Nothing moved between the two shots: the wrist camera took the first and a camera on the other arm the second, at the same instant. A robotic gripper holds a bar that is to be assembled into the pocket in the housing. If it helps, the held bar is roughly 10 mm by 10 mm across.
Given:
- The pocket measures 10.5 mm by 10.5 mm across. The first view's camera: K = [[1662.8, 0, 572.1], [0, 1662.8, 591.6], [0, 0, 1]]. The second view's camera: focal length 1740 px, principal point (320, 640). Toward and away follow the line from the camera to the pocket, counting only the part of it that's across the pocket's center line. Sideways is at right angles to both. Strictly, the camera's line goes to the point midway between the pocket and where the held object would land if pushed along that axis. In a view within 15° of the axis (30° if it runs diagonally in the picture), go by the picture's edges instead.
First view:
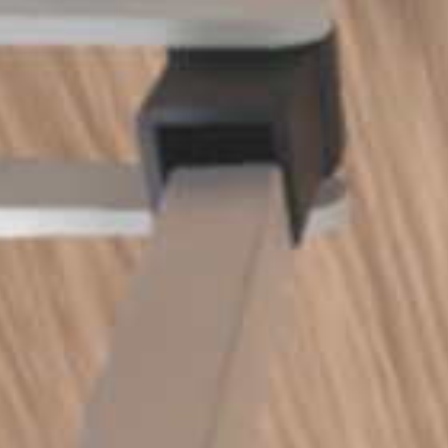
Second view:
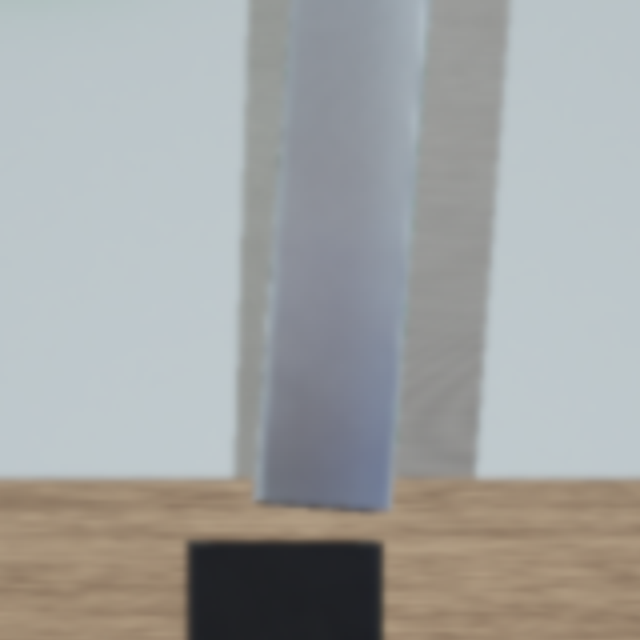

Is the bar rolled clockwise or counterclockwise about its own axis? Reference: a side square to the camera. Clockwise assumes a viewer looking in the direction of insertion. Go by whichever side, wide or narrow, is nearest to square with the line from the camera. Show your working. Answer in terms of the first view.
Across its leading end, its midline runs from (179, 219) to (286, 214)
Square to the camera, that would run from (179, 200) to (285, 233)
So it's rolled about 23° counterclockwise
So: Counterclockwise
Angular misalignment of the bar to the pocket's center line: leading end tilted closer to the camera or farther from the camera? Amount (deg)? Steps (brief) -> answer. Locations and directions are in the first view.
If it were straight, the bar would be seen about 24° from end-on
It's seen about 27° from end-on
Its tail end leans 27 - 24 = 3° farther from the camera, so its leading end points closer to the camera
So: Closer, 3°
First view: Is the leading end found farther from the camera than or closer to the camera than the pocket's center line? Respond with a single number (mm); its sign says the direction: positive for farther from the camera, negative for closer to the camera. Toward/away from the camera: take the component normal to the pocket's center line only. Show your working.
The first view: leading end at (232, 216), pocket at (220, 180)
The second view: leading end at (320, 507), pocket at (285, 540)
Let g be the gap along the axis, d the offset away from the first view's camera, and s the offset to the right in the first view
s ≈ 2.3 mm
In the first view it looks 2.5 mm out along the axis: 0.4 g + 0.92 d - 0.02 s = 2.5
In the second view it looks 2.5 mm out along the axis: 1.0 g + 0.01 s = 2.5
Solving: g = 2.5 mm, d = 1.7 mm
So: 1.7
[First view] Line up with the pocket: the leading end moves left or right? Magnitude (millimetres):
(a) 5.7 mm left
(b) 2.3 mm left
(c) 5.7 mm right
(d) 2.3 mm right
b
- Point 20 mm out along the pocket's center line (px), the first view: (181, 269)
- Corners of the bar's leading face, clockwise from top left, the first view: (168, 169), (278, 163), (294, 262), (188, 268)
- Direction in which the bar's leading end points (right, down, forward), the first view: [-0.04, -0.63, 0.78]
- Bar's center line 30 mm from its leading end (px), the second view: (350, 100)
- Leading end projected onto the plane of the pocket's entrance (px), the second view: (320, 541)
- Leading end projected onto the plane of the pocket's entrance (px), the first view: (236, 206)
